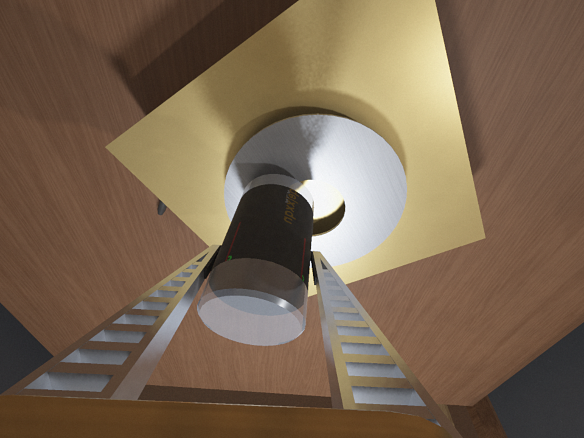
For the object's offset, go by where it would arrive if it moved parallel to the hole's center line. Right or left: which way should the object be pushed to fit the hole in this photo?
It should be pushed to the right.
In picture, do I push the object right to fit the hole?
Yes
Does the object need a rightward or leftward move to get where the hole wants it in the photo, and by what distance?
Rightward, 23.7 mm
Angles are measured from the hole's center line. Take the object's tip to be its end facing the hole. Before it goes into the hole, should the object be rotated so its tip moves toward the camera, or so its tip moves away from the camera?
It should be rotated so its tip moves away from the camera.
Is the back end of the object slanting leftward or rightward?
It slants leftward.
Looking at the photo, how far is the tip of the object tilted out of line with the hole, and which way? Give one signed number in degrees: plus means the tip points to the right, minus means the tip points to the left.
4°
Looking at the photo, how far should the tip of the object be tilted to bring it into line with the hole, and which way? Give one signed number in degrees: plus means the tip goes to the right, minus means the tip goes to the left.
-4°
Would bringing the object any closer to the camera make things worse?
Yes
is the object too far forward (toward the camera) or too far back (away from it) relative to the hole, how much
too far forward, 11.6 mm
